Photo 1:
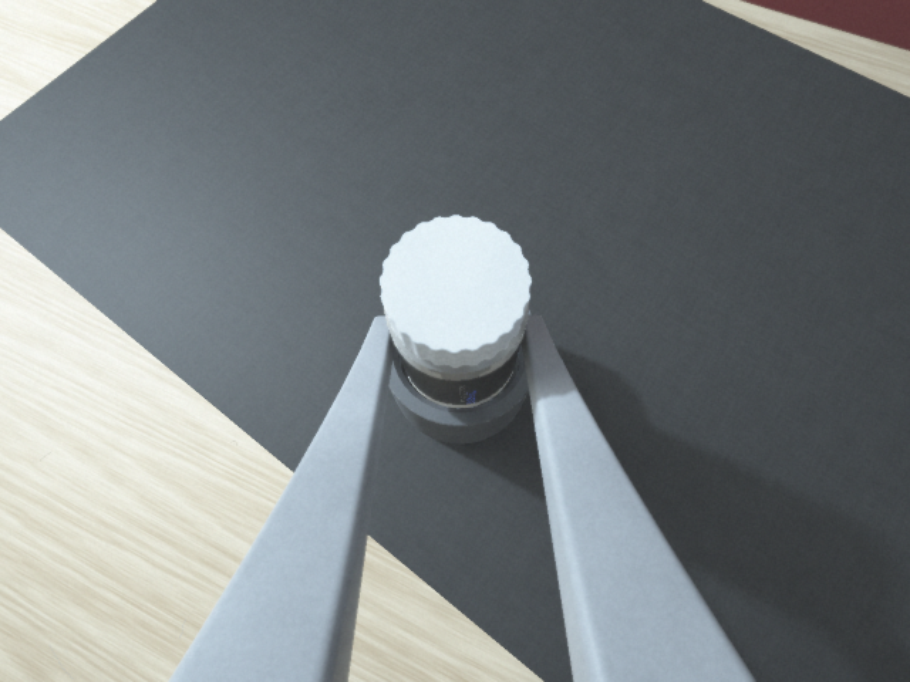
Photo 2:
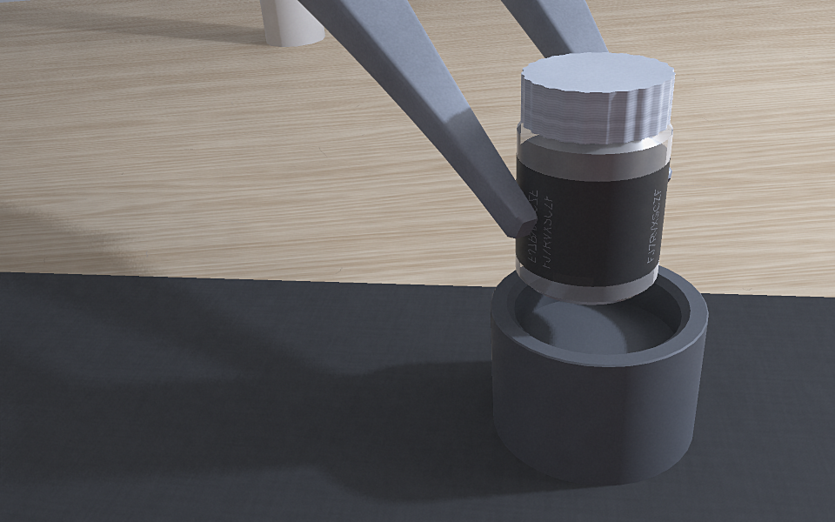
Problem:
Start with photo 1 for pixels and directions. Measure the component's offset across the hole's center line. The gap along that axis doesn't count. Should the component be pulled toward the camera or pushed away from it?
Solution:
pushed
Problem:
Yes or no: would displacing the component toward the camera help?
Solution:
No
